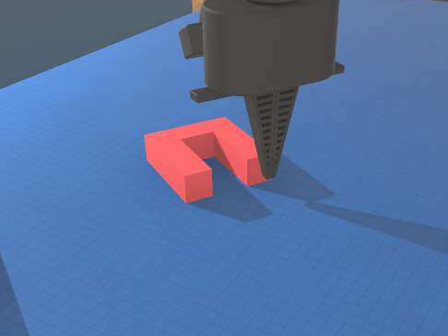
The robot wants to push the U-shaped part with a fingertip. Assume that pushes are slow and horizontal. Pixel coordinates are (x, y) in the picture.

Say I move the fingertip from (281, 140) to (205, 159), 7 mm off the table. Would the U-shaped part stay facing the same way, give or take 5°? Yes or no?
Yes
